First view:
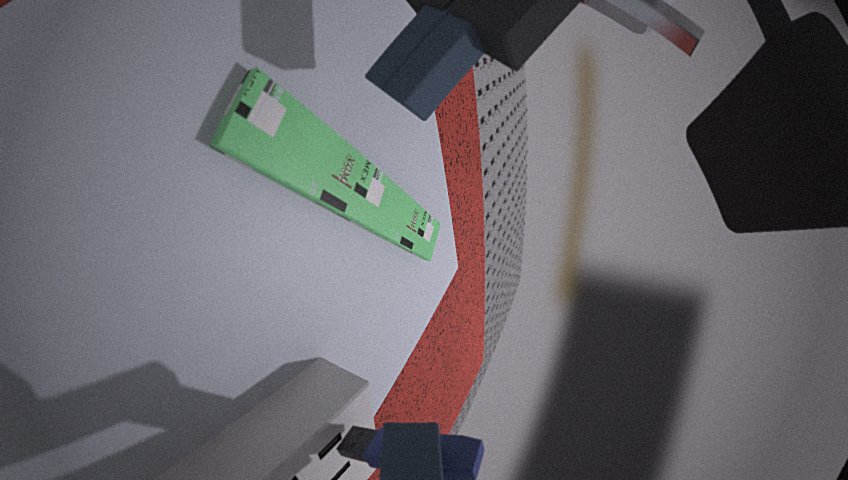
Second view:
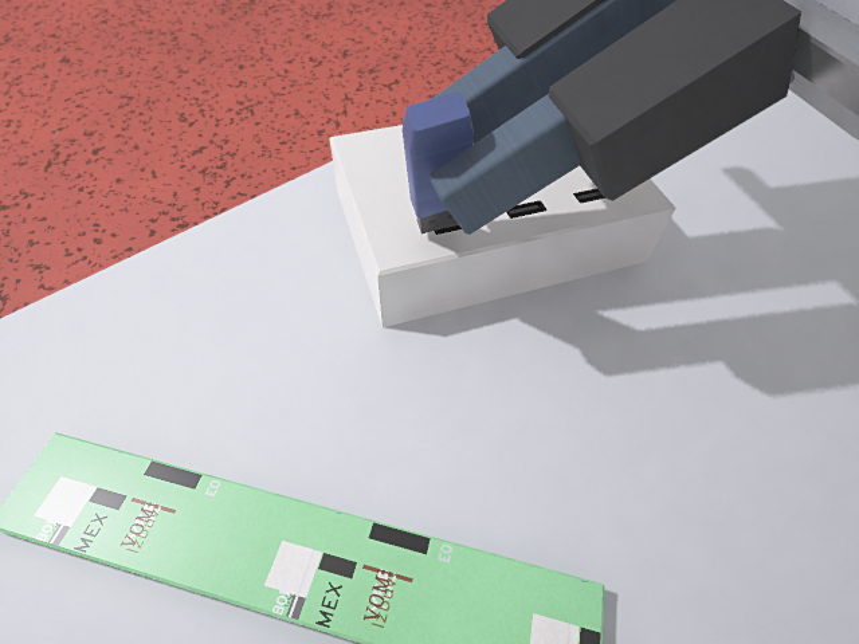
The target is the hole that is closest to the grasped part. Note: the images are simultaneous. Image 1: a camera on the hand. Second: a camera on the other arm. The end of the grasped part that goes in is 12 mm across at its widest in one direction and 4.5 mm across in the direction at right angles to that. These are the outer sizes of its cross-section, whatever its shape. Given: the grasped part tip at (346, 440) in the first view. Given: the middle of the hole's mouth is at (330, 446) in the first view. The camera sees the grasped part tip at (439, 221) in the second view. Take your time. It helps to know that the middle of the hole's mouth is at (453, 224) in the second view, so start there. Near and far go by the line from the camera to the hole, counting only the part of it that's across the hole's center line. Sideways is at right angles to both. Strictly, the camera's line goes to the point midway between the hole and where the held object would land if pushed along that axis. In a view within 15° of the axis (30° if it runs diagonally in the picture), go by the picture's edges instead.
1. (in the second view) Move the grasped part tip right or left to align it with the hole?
right
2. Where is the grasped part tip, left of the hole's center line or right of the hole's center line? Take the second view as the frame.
left
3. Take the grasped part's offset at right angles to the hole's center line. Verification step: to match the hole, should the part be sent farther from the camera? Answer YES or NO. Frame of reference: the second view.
YES
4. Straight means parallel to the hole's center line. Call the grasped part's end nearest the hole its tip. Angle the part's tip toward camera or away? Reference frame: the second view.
toward
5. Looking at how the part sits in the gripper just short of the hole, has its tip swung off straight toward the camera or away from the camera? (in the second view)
Its tip has swung 19.7° away from the camera.
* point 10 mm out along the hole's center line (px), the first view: (352, 460)
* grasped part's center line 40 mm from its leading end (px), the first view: (456, 458)
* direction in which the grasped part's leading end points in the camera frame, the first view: [-0.89, 0.17, 0.42]
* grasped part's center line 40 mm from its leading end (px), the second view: (437, 132)
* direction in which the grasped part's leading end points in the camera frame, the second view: [0.02, 0.27, 0.96]
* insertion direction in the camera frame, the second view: [-0.02, 0.58, 0.81]
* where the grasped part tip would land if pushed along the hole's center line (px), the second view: (438, 231)
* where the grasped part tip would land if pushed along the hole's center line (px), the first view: (338, 435)
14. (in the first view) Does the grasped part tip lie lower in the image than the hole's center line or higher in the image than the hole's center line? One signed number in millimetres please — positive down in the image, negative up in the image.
-5.1
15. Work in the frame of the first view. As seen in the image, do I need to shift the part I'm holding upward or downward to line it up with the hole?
downward
